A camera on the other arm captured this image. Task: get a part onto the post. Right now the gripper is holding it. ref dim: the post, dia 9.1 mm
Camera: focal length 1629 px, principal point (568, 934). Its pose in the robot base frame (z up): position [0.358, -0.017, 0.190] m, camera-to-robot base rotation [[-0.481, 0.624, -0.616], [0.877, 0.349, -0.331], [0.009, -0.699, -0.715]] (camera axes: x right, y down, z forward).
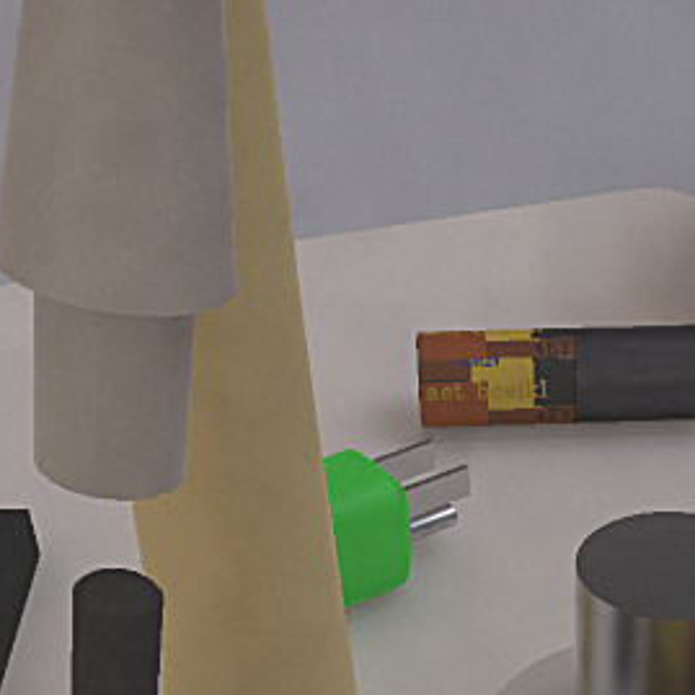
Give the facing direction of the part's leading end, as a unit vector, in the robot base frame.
[0.18, -0.13, -0.98]

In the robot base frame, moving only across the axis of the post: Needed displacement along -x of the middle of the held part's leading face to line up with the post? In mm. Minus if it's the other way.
-13.3

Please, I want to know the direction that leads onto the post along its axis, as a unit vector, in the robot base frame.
[0.18, -0.13, -0.98]

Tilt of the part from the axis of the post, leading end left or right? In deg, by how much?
0 degrees

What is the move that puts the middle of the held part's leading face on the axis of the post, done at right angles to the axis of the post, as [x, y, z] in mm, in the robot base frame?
[13.3, 12.6, 0.8]

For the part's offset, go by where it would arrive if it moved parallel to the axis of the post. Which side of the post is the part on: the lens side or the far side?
the far side

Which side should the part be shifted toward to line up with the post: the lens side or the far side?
the lens side
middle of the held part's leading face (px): (110, 467)
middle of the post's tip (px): (118, 585)
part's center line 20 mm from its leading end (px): (116, 283)
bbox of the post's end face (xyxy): [81, 567, 155, 604]
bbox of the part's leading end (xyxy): [33, 433, 184, 501]
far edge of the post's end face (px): (119, 568)
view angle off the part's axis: 64 degrees
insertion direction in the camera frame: [-0.21, 0.75, 0.63]
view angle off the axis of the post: 60 degrees
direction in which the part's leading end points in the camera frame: [-0.21, 0.75, 0.63]
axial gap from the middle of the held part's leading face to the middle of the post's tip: 4.1 mm
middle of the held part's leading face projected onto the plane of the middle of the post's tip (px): (109, 501)
